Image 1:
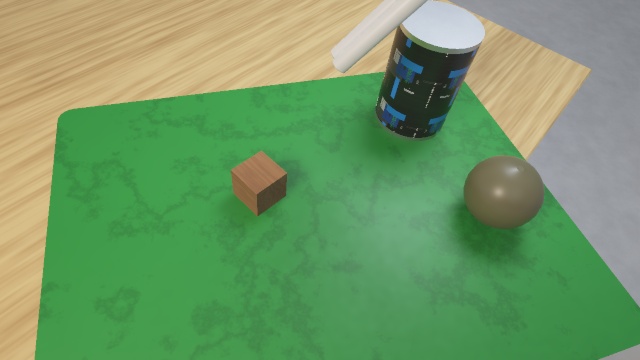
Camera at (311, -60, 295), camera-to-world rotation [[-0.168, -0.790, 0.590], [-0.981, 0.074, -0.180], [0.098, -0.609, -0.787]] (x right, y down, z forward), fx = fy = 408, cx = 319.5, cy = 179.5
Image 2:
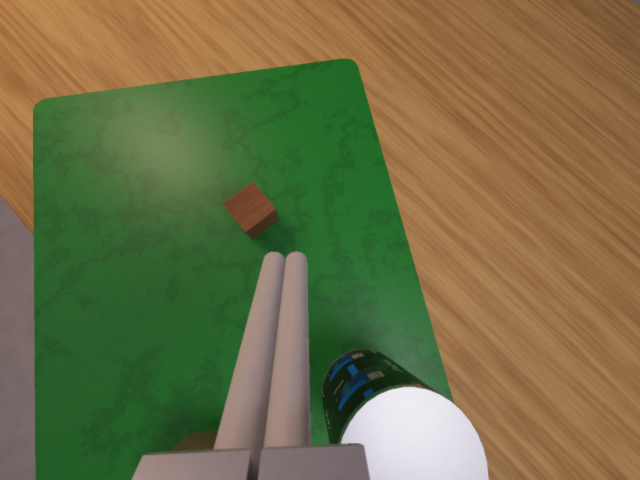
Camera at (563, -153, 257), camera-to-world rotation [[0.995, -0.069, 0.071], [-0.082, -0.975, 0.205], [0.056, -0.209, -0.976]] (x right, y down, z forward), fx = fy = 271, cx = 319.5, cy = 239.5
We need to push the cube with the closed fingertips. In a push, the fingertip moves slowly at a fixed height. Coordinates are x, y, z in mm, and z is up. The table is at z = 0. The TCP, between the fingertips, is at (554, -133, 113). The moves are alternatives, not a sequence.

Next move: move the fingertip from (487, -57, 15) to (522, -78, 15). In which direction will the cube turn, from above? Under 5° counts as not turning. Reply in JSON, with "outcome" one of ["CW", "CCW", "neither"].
{"outcome": "CCW"}

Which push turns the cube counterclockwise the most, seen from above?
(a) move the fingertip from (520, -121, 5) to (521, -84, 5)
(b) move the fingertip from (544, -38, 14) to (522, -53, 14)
(b)
